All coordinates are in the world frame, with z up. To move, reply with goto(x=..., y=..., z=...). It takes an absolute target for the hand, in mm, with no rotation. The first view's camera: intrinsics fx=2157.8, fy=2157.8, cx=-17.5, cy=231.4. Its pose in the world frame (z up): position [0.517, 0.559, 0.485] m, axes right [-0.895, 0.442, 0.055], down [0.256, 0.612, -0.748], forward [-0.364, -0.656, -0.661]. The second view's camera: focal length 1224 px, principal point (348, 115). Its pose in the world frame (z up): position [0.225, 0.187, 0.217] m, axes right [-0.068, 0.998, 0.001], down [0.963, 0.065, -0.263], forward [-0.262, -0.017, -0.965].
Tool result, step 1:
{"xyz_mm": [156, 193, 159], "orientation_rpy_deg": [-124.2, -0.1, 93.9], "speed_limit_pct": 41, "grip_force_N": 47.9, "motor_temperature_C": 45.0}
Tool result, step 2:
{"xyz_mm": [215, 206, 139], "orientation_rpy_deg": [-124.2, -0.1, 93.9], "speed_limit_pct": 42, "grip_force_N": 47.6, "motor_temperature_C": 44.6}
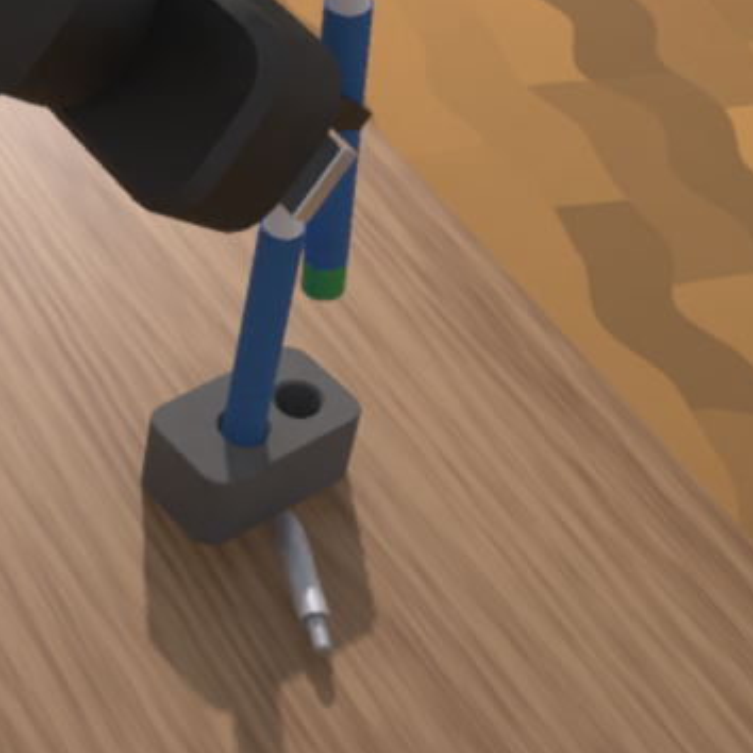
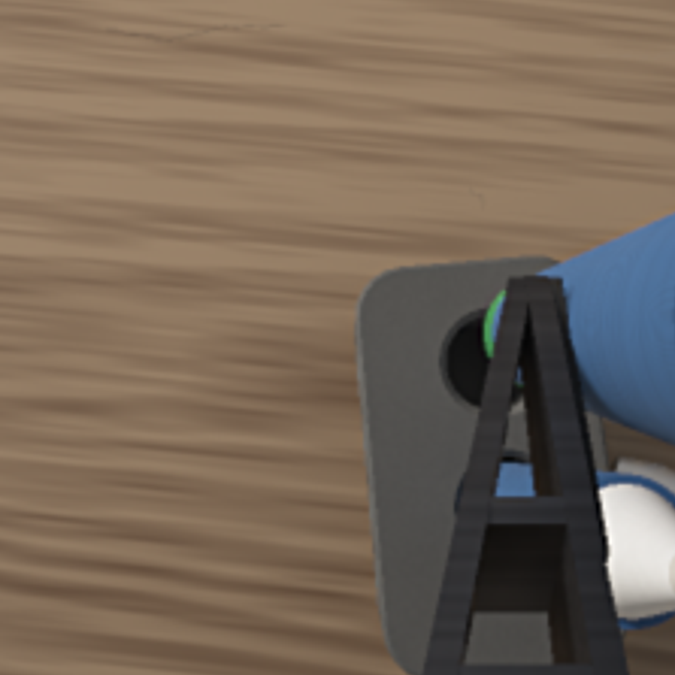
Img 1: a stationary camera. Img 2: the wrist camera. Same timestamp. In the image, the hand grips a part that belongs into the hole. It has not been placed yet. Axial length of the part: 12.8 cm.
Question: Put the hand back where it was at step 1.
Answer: goto(x=156, y=193, z=159)

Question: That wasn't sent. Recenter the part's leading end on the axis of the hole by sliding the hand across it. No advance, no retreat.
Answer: goto(x=215, y=206, z=139)
